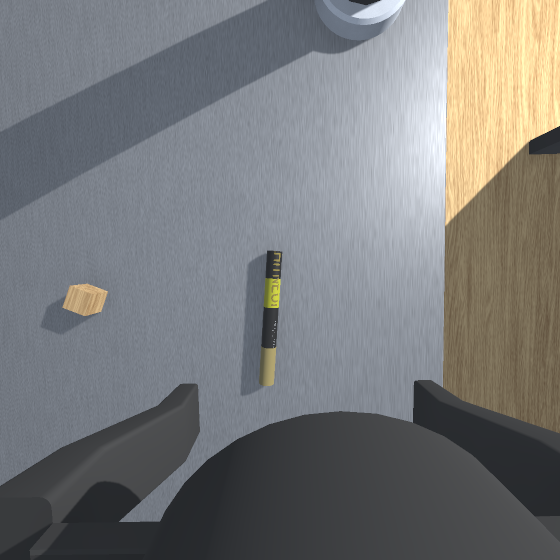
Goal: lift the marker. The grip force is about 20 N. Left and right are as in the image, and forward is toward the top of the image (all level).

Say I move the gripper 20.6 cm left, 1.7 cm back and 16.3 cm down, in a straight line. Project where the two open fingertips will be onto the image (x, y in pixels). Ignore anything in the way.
(51, 336) and (138, 335)

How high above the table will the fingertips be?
0.9 cm

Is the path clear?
Yes
